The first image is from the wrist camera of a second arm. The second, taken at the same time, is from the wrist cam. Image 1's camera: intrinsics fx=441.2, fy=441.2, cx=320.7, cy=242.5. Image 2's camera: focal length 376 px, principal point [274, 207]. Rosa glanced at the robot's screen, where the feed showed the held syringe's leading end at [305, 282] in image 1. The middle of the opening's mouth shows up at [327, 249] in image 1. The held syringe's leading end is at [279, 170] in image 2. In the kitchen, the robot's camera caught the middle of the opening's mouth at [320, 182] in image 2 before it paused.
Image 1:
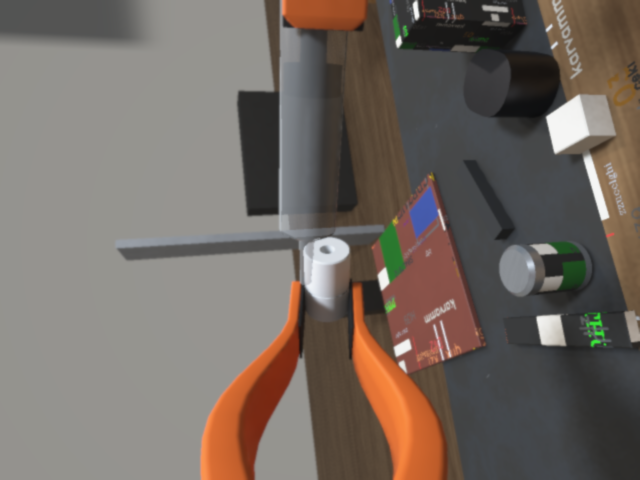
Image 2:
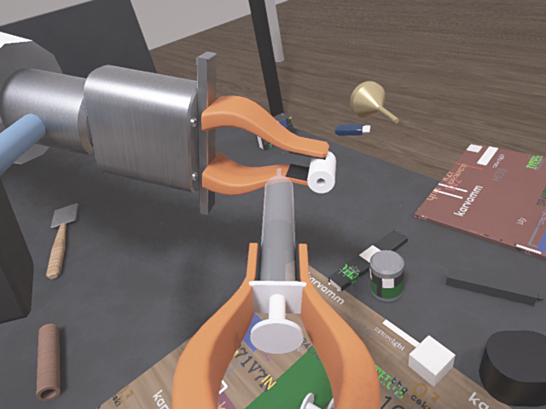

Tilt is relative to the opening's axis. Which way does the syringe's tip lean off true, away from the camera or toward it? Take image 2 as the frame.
Toward
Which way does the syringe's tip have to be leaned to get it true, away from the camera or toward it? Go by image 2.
Away
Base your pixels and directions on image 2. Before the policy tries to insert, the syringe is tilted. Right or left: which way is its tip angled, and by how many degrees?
Left, 9 degrees
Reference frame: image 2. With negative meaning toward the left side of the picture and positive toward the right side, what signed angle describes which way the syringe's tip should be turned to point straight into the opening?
+9°
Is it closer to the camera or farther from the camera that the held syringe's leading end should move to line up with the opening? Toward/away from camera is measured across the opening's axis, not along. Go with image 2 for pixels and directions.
farther
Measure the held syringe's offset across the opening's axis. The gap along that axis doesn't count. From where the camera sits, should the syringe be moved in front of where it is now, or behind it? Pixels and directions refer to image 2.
behind
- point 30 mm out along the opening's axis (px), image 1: [327, 157]
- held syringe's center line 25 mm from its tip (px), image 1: [308, 190]
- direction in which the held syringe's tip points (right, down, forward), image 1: [-0.04, 0.90, 0.43]
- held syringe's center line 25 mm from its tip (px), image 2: [278, 199]
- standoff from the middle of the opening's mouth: 5.0 mm
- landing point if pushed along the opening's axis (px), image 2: [280, 166]
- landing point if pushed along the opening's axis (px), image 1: [306, 297]
